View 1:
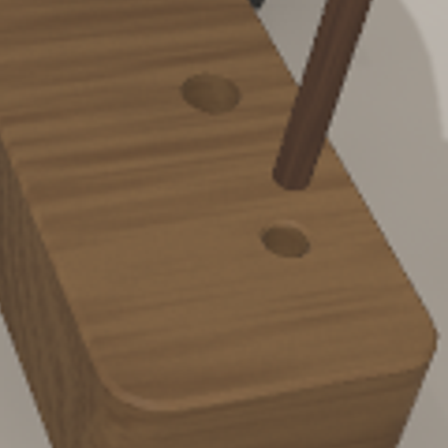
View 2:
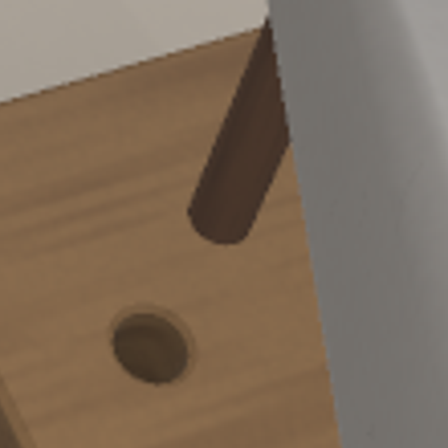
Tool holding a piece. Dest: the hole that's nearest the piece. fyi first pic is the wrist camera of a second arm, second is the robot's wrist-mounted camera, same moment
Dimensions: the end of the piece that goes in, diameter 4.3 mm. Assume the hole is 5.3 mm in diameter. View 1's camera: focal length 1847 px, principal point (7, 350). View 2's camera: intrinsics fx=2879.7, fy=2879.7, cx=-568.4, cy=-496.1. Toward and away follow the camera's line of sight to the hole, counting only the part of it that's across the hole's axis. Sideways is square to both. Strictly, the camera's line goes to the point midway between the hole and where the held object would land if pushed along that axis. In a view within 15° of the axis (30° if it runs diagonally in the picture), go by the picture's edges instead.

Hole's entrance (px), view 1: (287, 238)
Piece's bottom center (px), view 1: (290, 179)
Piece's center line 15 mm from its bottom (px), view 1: (324, 76)
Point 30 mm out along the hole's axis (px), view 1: (346, 31)
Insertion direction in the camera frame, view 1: [-0.09, 0.66, 0.75]
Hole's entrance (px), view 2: (152, 344)
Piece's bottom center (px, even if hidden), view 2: (218, 220)
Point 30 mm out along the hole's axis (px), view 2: (267, 124)
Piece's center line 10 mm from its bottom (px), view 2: (252, 141)
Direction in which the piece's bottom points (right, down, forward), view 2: [-0.03, 0.70, 0.72]
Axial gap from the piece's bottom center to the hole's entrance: 12 mm
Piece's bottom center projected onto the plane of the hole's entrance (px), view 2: (175, 302)
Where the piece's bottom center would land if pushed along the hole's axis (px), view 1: (269, 256)
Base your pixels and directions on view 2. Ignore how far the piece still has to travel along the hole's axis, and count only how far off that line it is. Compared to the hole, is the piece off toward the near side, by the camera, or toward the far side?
Toward the far side, 4 mm.
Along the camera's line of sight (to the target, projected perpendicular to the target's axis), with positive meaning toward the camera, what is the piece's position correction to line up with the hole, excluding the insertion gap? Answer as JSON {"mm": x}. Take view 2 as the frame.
{"mm": 4}
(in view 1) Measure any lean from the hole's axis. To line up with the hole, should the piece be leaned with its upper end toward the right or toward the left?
Its upper end should be leaned toward the left.
